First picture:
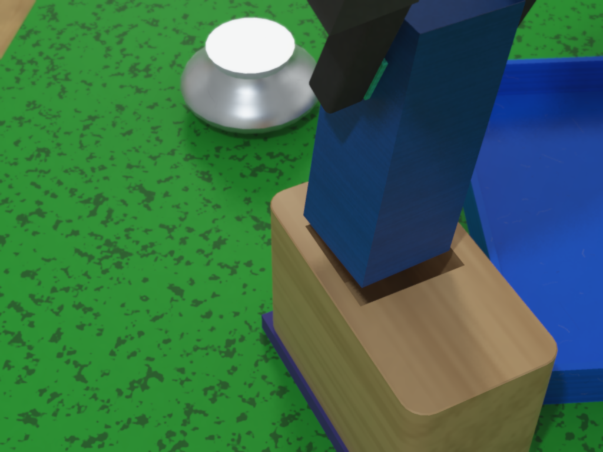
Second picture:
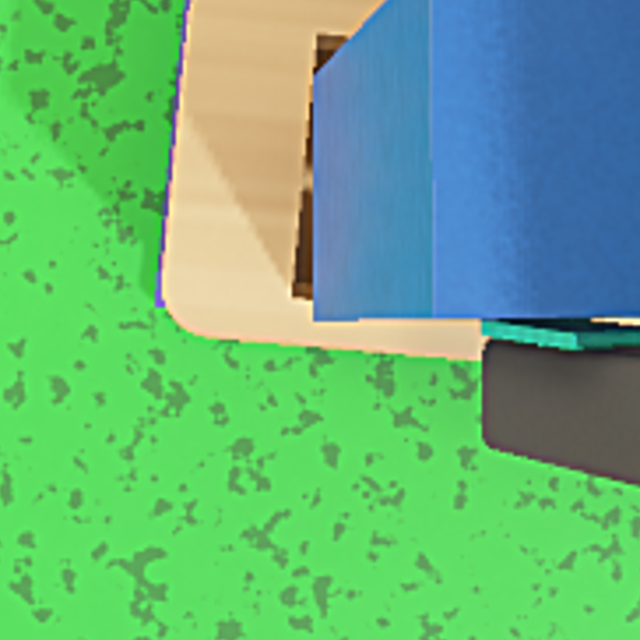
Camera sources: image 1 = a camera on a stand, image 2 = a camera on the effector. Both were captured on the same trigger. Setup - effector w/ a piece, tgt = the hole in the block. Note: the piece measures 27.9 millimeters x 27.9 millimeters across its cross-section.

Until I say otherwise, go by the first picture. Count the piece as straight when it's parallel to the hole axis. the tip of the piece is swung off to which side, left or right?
left

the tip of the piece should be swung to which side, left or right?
right

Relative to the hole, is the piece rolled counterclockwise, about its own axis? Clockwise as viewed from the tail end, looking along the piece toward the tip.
yes

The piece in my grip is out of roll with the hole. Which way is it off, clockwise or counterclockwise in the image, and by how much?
Counterclockwise, by 5°.

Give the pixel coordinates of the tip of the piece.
x=375, y=233

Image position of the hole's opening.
x=383, y=245

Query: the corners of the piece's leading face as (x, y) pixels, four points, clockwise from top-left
x=303, y=215, x=388, y=182, x=449, y=250, x=361, y=288

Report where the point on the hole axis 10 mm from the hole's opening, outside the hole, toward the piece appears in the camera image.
x=385, y=219

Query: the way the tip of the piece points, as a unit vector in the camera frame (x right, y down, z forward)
[-0.11, 0.68, 0.73]

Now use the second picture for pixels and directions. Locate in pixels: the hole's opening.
x=435, y=178

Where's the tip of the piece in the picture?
x=432, y=198

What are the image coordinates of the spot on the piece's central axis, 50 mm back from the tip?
x=526, y=164

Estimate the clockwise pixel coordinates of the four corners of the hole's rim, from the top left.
x=317, y=33, x=576, y=60, x=551, y=321, x=291, y=298

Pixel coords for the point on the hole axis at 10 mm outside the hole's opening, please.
x=445, y=179

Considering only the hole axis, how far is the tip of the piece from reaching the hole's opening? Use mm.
5.3 mm

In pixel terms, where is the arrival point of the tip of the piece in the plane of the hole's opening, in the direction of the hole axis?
x=427, y=197

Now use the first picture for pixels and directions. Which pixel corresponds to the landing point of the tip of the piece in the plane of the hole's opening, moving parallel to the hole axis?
x=374, y=246
